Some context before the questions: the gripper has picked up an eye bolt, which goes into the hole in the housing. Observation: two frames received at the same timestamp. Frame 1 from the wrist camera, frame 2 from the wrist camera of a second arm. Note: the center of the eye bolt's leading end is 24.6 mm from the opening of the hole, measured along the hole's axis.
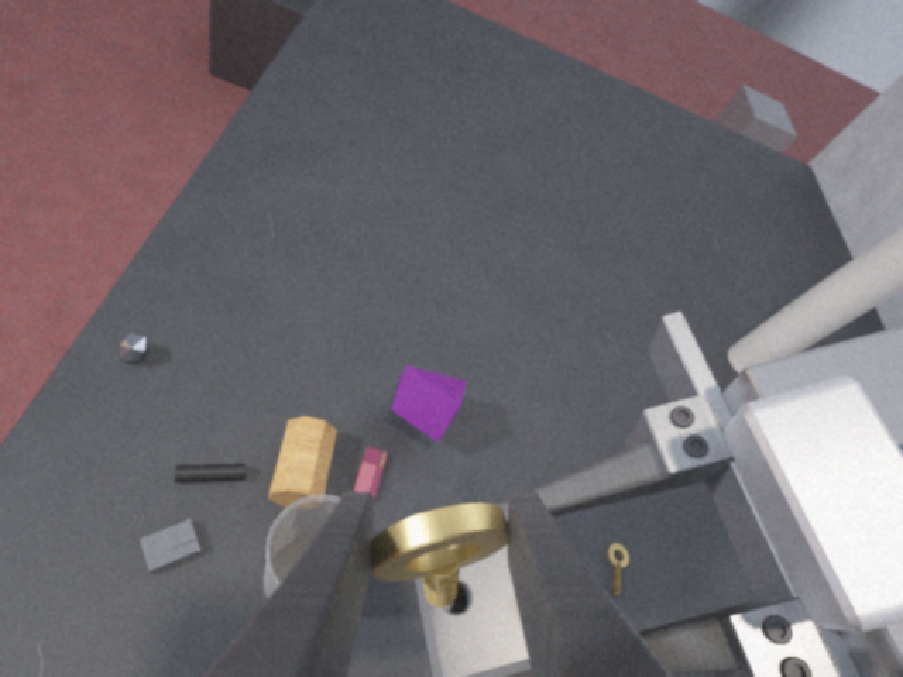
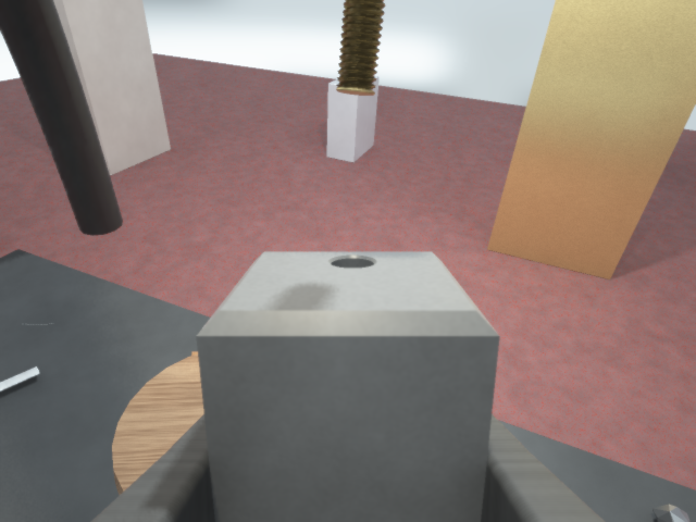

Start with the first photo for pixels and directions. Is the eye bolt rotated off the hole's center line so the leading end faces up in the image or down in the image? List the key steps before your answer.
Leading end at (440, 590)
30 mm back along its center line: (440, 546)
If it were straight, that would be at (445, 571)
The difference has a component of 24.4 px up in the image
At about 8.0 px/mm, that's 24.4 / 8.0 = 3.0 mm
Its rear end leans asin(3.0 / 30) = 6° that way, so its leading end points down in the image
Answer: down
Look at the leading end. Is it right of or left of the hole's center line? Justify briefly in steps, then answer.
Leading end at (440, 590), hole at (456, 597)
Gap along the axis ≈ 24.6 mm
Pushed straight in, it lands at (438, 599)
Its miss has a component of 18.0 px left
Scale that way ≈ 4.59 px/mm
Offset = 18.0 / 4.59 = 3.9 mm
Answer: left
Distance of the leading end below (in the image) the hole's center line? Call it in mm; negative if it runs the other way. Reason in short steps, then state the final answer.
Leading end at (440, 590), hole at (456, 597)
Gap along the axis ≈ 24.6 mm
Pushed straight in, it lands at (438, 599)
Its miss has a component of 2.6 px down in the image
Scale that way ≈ 5.05 px/mm
Offset = 2.6 / 5.05 = 0.5 mm
Answer: +0.5
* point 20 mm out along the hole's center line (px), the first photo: (461, 589)
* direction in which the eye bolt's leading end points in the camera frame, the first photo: [-0.02, 0.57, 0.82]
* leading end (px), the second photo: (355, 93)
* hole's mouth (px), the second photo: (352, 261)
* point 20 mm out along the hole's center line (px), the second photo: (352, 124)
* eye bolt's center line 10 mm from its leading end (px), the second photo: (363, 17)
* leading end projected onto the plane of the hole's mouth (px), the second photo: (354, 254)
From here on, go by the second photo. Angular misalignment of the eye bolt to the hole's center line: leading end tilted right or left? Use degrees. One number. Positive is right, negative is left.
-6
